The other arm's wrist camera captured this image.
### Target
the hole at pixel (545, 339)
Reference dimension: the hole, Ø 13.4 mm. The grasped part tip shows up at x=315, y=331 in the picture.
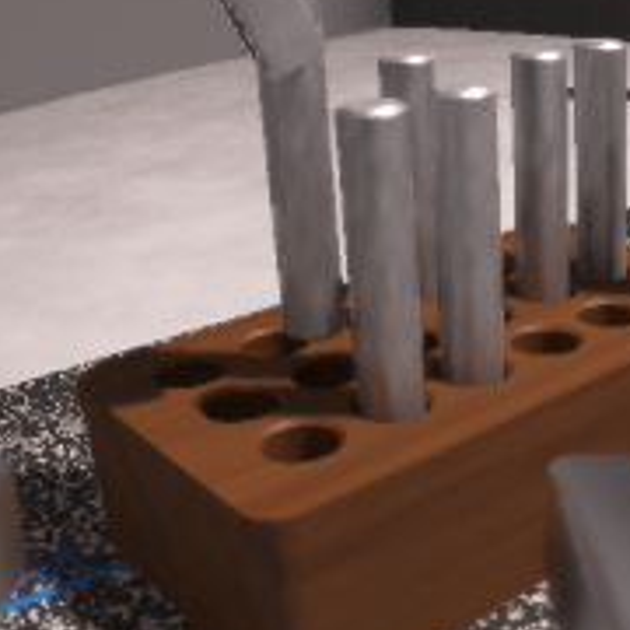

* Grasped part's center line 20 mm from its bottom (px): x=305, y=225
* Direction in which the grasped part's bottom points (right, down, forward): [0.07, 0.90, 0.44]
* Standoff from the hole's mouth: 7.3 mm
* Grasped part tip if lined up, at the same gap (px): x=545, y=303
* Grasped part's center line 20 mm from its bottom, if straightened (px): x=305, y=225
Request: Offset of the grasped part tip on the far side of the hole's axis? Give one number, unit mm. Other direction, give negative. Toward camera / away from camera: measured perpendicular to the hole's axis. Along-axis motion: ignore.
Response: -7.9
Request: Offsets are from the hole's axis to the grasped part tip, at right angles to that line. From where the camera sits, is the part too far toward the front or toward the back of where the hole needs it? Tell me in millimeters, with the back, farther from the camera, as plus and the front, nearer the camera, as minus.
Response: -7.9 mm
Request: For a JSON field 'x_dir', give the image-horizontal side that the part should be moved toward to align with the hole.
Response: right
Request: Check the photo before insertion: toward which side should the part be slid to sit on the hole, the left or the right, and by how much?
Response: The right, 42.5 mm
